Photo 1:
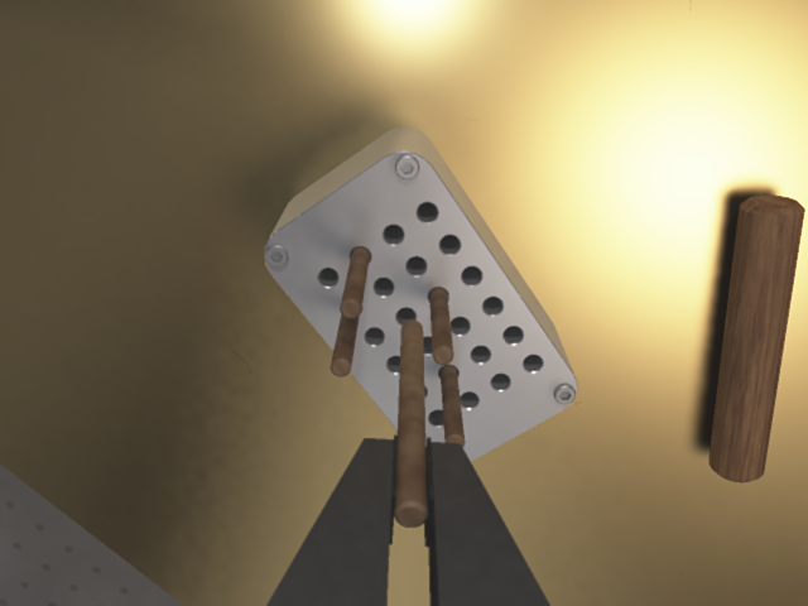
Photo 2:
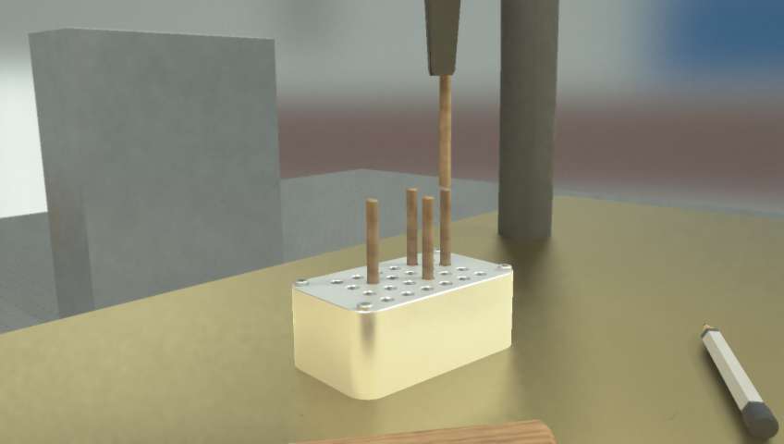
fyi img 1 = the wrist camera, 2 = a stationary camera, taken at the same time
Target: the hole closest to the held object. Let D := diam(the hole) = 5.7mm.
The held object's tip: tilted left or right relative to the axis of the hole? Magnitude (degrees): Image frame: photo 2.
Right, 0.3°

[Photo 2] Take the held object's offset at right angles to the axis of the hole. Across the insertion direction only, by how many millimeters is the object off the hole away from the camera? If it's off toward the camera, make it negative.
+1.1 mm

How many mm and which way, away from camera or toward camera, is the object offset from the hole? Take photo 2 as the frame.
1.1 mm away from the camera.
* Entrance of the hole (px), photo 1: (416, 266)
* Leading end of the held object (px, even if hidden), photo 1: (412, 328)
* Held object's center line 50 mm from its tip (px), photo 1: (411, 457)
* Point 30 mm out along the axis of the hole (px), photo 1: (416, 310)
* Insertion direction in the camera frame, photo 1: [0.01, -0.40, 0.92]
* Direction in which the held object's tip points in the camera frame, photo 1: [0.01, -0.40, 0.92]
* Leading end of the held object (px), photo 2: (444, 186)
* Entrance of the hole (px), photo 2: (445, 273)
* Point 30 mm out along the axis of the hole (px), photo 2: (446, 208)
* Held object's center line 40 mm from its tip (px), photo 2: (445, 94)
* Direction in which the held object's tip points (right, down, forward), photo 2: [0.01, 0.98, 0.20]
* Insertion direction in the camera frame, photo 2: [0.01, 0.98, 0.20]
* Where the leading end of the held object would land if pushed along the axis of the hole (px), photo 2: (444, 272)
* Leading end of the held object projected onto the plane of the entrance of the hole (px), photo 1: (412, 267)
